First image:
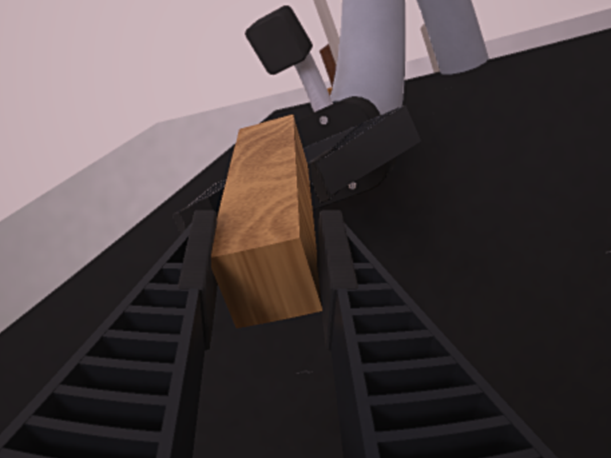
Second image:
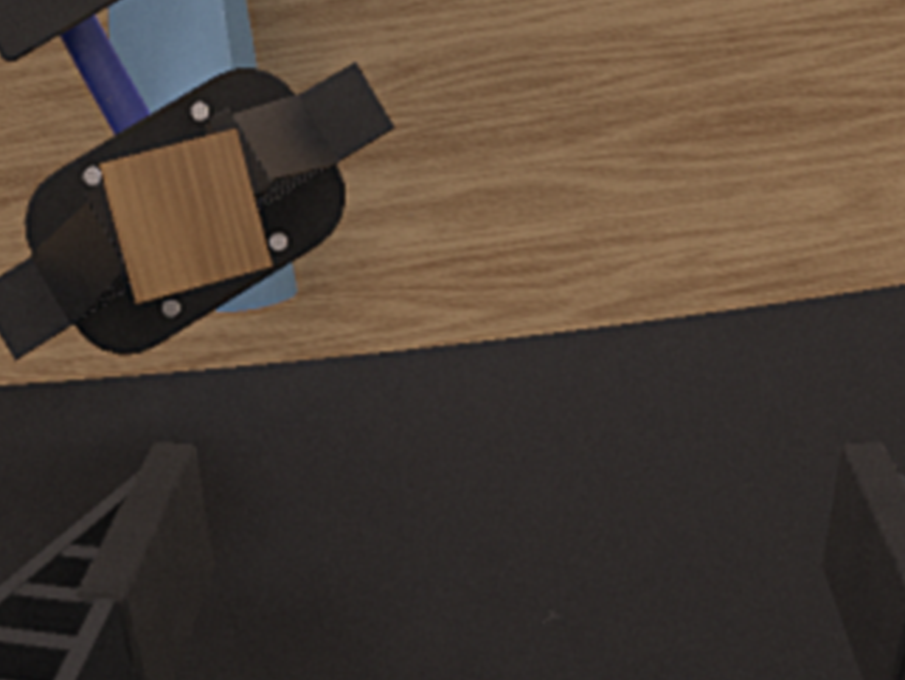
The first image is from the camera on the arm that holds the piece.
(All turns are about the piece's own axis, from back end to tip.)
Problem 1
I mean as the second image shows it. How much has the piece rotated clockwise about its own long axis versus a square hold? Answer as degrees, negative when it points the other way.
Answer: 16

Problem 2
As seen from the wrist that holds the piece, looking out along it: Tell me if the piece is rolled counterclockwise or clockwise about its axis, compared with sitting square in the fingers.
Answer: counterclockwise

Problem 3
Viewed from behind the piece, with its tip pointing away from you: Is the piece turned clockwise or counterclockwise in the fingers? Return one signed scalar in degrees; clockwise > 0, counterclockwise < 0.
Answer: -16

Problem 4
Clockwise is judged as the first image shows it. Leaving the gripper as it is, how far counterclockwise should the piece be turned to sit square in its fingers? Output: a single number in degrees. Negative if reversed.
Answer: -16
